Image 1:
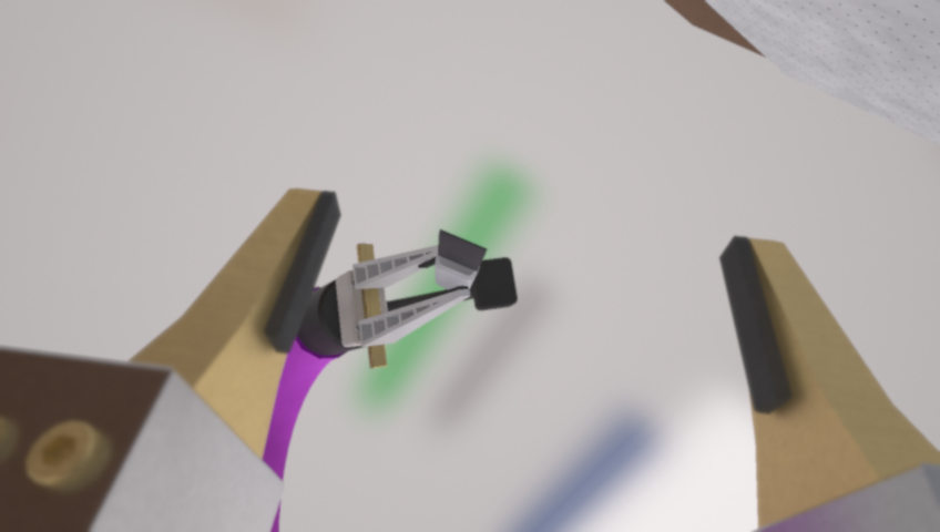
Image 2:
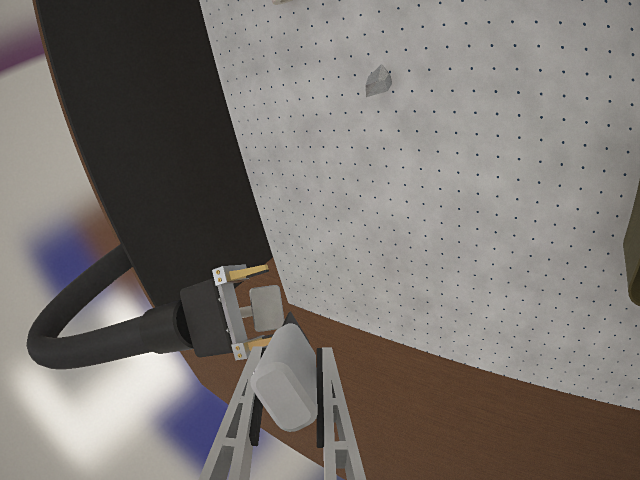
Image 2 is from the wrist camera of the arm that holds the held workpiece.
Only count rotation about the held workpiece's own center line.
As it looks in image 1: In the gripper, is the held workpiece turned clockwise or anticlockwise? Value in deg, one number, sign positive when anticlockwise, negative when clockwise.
-31
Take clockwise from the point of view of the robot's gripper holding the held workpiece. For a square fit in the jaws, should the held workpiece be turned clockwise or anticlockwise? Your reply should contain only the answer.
Clockwise
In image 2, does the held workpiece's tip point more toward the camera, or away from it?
Away
